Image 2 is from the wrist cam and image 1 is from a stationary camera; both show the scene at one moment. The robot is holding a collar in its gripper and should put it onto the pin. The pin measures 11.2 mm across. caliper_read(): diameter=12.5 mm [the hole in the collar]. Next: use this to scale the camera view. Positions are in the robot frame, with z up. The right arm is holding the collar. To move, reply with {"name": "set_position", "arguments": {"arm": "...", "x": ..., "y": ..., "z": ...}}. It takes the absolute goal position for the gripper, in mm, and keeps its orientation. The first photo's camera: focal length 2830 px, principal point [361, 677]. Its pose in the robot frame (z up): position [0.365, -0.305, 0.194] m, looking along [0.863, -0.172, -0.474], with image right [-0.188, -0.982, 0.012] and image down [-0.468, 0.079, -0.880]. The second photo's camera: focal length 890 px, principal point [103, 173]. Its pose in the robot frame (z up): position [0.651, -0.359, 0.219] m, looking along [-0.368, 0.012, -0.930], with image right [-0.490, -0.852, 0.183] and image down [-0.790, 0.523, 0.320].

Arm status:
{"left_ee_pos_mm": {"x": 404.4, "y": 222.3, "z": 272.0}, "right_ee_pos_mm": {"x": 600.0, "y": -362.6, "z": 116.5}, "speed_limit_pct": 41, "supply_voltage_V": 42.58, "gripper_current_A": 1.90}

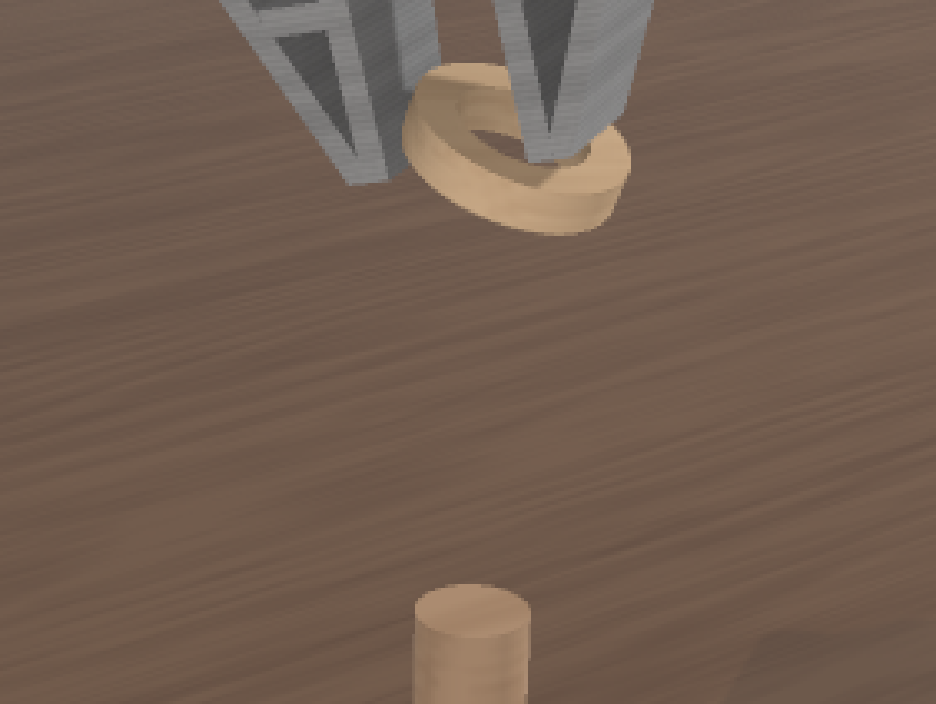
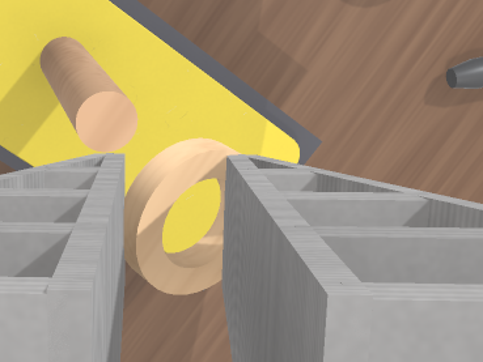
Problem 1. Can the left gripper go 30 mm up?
{"name": "set_position", "arguments": {"arm": "left", "x": 404.4, "y": 222.3, "z": 302.0}}
